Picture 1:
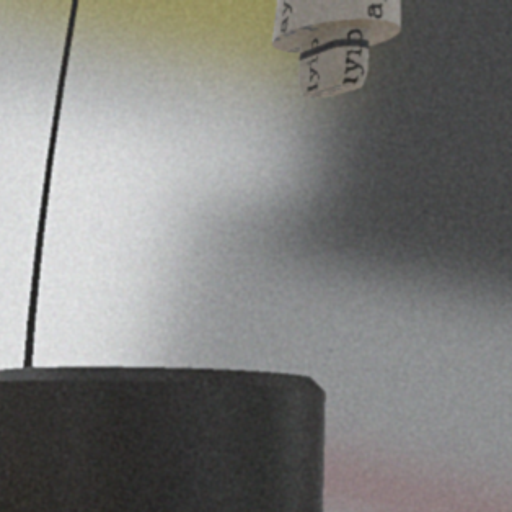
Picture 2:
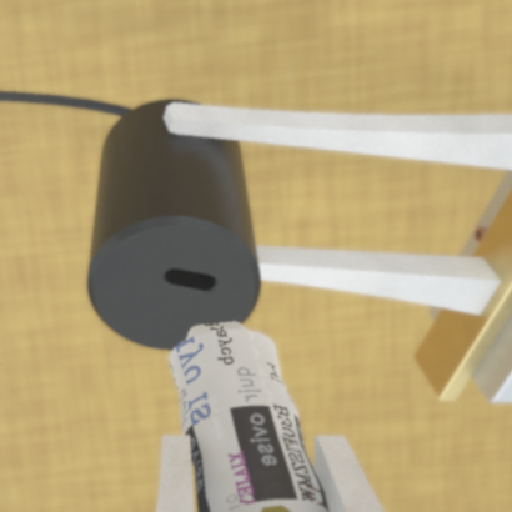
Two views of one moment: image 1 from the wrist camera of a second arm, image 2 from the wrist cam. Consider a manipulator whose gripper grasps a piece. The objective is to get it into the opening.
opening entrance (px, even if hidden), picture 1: (186, 375)
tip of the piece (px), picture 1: (330, 91)
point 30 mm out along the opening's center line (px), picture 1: (193, 86)
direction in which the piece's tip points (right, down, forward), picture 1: [-0.03, 0.99, 0.10]
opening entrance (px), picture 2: (190, 281)
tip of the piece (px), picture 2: (215, 331)
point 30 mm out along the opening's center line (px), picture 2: (195, 391)
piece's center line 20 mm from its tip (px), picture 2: (241, 428)
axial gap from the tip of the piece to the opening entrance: 30.0 mm
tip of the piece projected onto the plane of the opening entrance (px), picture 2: (207, 224)
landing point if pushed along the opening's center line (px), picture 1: (325, 379)

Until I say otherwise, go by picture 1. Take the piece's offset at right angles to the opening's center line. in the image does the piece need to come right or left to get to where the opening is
left

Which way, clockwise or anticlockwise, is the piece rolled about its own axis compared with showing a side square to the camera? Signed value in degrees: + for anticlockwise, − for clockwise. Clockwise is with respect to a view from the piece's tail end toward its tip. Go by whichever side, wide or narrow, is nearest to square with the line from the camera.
29

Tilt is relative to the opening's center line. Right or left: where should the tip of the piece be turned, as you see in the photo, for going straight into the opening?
right

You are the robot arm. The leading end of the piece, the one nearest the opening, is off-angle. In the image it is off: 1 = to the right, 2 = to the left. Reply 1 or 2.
2

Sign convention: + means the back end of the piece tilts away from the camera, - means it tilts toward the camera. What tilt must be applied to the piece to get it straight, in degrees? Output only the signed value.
+8

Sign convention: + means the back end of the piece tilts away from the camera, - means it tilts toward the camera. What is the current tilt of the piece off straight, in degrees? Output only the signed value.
-8

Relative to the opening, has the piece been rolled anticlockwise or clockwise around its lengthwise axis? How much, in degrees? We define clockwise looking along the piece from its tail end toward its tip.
15° anticlockwise

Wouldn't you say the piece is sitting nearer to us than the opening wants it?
No

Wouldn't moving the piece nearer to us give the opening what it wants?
Yes
